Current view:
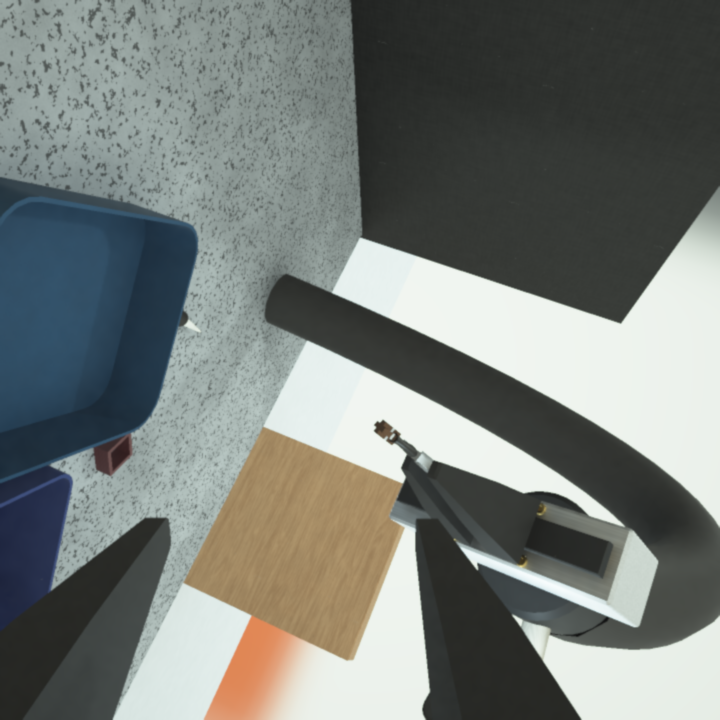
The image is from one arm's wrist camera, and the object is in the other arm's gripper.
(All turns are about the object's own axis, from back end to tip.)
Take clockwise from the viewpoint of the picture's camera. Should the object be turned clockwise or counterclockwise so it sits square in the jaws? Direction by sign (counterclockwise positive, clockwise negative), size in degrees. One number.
19

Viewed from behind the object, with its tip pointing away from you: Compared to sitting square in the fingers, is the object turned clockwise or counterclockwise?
counterclockwise
